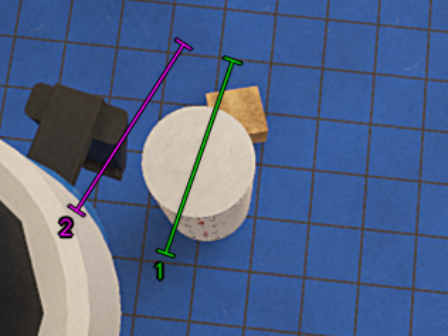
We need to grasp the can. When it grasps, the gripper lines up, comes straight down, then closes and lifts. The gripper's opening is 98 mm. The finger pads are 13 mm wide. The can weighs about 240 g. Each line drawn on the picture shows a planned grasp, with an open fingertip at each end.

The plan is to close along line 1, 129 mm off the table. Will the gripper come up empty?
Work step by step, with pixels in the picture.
Open fingertips: [165, 253] and [232, 60]
Way in: clear.
The fingers overlap it by 5 mm from their tips.
Width at the pads: 52 mm
Once gripped, the pads press on it head-on.
Weight: about 240 g
Center of mass: [203, 182], 1 mm horizontally from the middle of where it's gripped
The pads can hold that.
Answer: No.
